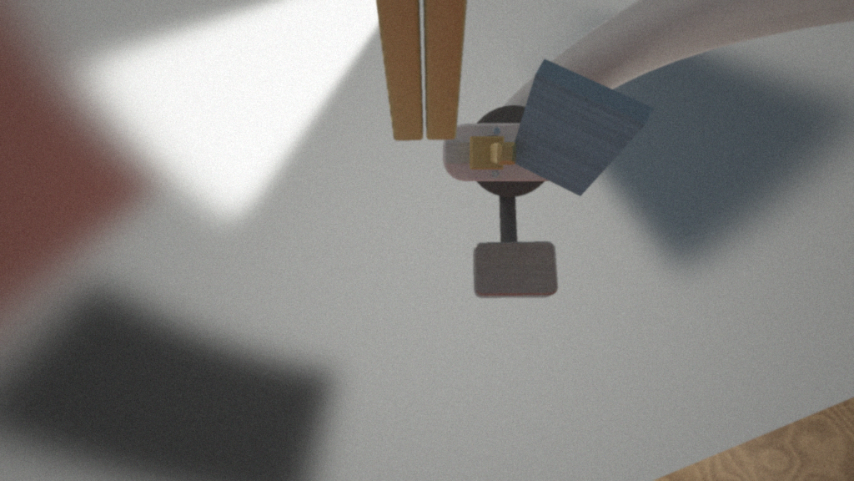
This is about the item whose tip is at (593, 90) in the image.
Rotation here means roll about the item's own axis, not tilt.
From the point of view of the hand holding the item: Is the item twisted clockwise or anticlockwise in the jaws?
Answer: Anticlockwise

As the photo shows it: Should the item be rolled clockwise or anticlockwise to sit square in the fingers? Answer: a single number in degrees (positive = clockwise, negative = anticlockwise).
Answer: -28

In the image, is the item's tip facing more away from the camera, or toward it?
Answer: Toward

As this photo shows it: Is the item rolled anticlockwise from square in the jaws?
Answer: No

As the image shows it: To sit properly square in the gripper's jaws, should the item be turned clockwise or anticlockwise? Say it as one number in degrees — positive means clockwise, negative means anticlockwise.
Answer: -28
